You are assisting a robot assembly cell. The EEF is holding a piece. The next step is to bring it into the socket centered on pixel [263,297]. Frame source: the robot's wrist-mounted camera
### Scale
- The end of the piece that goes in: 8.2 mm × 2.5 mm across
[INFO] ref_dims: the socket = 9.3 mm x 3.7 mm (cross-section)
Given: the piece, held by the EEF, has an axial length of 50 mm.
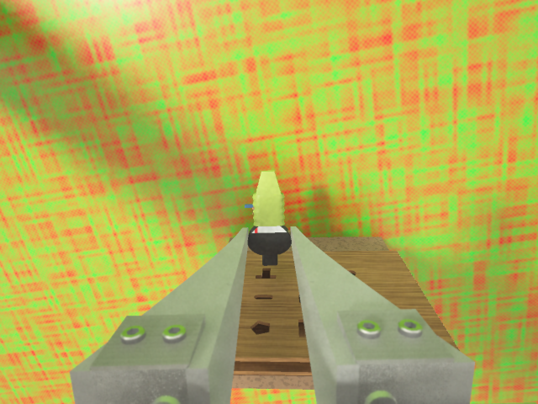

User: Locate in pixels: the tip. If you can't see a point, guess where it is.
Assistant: (270, 264)
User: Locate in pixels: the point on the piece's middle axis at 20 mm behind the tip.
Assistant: (269, 228)
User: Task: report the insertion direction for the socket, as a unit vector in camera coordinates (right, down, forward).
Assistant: [0.03, 0.94, 0.34]
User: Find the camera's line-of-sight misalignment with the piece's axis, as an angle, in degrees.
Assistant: 67
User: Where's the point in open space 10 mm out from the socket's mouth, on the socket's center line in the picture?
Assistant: (263, 279)
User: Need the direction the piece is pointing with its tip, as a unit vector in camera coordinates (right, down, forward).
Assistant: [0.02, 0.97, 0.22]
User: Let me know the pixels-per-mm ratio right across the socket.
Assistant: 2.1
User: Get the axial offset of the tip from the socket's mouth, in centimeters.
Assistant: 0.76
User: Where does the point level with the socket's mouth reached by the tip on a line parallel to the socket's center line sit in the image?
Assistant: (270, 277)
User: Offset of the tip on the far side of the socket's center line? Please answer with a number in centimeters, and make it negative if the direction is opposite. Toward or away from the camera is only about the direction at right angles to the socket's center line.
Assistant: 1.73
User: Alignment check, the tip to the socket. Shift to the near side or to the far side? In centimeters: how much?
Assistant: 1.73 cm to the near side
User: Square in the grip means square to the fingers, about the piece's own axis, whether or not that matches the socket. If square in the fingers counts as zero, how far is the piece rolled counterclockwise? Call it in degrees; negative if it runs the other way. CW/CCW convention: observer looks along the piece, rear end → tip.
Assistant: 0
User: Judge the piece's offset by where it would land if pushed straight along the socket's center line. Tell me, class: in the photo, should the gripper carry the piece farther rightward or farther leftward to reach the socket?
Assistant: It should carry it farther leftward.
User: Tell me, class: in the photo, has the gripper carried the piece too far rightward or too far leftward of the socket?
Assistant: It has carried it too far rightward.
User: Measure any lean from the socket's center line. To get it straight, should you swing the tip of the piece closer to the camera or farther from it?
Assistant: farther
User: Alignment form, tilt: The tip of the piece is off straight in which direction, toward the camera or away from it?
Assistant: The tip is off straight by 7° toward the camera.
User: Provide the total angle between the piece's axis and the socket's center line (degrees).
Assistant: 7
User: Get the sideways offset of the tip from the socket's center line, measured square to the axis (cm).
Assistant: 1.77
